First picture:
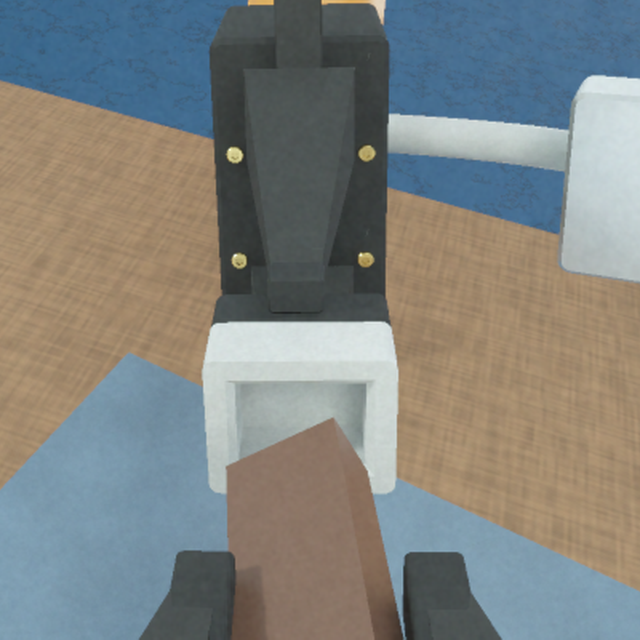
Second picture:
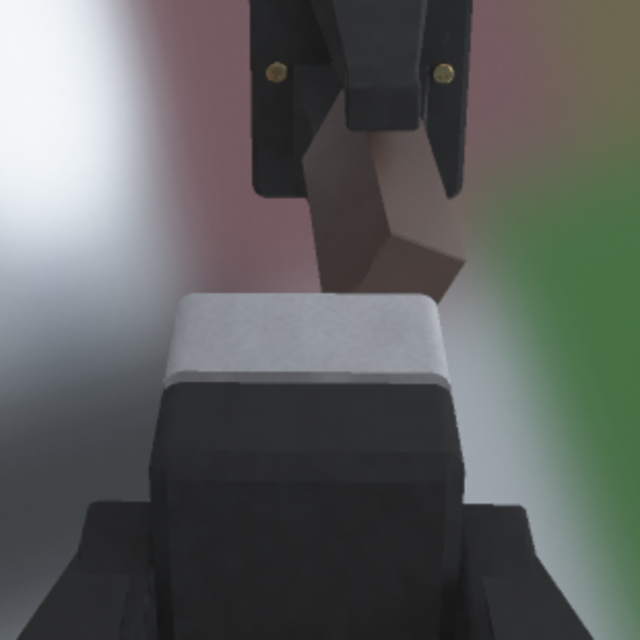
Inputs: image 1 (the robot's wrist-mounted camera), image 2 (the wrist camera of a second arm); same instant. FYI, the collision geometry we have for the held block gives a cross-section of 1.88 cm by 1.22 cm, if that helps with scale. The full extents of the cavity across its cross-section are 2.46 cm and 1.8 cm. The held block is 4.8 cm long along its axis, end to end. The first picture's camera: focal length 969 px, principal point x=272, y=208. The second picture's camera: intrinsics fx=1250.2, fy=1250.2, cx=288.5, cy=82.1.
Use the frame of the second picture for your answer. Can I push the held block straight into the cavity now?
Not yet. Swing the held block's tail end 4 deg right and 6 deg to the far side, pivoting on its tip. Roll it 26 deg clockwise, as seen from its tail end. Move the held block 12.4 mm left. Then slide it straight in.

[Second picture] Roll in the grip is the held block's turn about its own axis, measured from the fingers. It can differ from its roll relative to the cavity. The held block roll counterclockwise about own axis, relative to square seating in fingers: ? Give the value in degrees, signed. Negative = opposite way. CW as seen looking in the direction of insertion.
26
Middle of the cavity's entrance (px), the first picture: x=300, y=429
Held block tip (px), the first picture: x=297, y=466
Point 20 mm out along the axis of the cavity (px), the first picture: x=299, y=497
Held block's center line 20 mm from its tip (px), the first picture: x=308, y=564
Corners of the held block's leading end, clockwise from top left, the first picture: x=225, y=464, x=333, y=415, x=367, y=469, x=262, y=515
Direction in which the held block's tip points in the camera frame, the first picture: [-0.06, -0.44, 0.90]
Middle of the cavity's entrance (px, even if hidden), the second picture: x=306, y=425
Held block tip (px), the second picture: x=396, y=298
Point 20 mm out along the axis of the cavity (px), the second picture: x=307, y=330
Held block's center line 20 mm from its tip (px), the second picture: x=378, y=218
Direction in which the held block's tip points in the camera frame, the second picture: [0.06, 0.46, -0.89]
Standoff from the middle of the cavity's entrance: 28.4 mm
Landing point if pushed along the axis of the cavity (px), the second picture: x=412, y=427
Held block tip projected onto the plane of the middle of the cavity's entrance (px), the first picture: x=299, y=372
